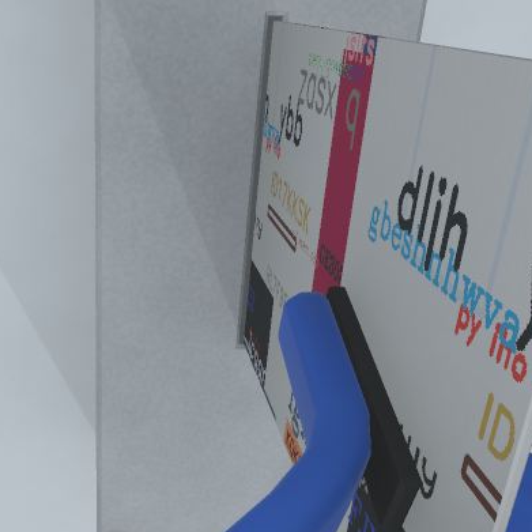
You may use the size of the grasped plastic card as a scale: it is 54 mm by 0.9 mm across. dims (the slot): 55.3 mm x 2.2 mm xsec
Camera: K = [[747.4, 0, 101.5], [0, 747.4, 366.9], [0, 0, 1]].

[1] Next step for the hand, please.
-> It's lined up and straight, so slide it straight in.
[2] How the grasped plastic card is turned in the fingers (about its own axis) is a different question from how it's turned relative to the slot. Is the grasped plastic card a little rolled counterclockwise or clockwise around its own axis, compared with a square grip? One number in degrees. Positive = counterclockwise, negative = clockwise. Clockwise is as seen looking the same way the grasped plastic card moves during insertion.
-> 0
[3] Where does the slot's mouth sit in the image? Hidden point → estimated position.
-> x=259, y=196
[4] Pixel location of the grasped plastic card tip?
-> x=259, y=197
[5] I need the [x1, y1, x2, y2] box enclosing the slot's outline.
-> [239, 17, 283, 344]
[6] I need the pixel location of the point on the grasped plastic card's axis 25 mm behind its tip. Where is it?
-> x=293, y=240
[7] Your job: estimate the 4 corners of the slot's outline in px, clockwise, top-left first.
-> x=269, y=17, x=283, y=17, x=251, y=344, x=239, y=344
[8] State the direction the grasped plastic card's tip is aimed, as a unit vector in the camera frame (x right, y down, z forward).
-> [0.00, -0.45, 0.89]
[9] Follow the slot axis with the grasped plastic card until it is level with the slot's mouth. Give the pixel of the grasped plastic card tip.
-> x=259, y=196
